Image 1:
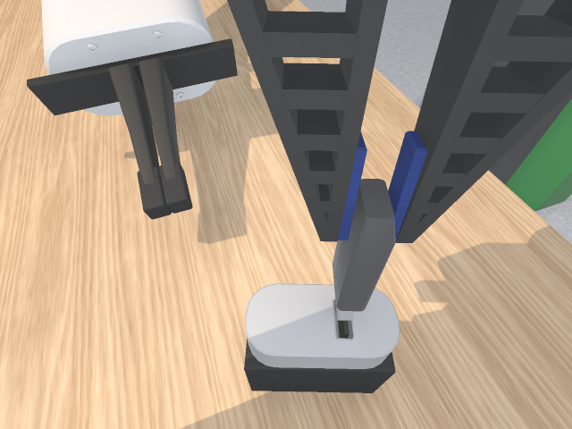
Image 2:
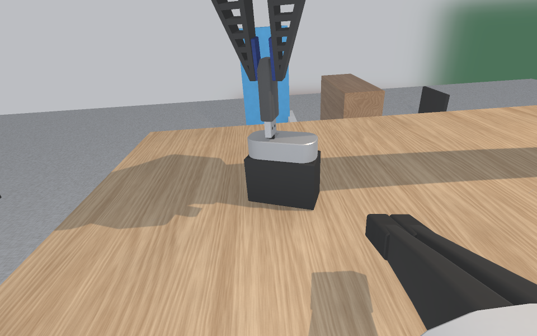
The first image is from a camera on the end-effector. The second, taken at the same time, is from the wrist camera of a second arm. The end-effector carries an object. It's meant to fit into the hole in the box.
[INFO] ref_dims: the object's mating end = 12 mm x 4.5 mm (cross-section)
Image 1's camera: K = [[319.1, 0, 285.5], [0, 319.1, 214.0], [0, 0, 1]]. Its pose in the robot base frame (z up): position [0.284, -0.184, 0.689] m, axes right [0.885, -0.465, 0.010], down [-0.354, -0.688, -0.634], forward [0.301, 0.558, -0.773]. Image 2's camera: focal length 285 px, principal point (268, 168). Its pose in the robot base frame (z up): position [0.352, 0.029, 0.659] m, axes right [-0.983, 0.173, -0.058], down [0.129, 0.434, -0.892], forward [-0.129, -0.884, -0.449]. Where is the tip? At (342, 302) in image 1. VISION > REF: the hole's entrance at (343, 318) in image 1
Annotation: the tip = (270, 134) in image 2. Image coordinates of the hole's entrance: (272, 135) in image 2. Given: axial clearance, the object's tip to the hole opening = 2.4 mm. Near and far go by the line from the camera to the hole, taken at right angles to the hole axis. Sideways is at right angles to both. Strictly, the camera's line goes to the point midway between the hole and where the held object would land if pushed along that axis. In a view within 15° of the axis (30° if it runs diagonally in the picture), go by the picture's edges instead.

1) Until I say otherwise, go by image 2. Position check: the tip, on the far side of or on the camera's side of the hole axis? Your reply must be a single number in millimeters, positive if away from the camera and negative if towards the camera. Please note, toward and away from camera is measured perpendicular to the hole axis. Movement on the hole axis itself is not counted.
-4.1
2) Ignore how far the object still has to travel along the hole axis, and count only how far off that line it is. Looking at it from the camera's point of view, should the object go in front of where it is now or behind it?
behind
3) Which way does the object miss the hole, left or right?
left
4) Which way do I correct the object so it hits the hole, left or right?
right
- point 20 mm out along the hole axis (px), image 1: (354, 290)
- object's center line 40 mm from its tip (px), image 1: (366, 226)
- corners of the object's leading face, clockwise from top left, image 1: (334, 285), (347, 286), (351, 320), (337, 320)
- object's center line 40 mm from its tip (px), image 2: (267, 74)
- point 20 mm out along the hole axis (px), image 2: (271, 107)
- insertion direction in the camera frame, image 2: [0.06, 0.89, 0.45]
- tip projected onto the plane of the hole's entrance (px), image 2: (271, 138)
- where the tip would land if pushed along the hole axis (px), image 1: (341, 305)
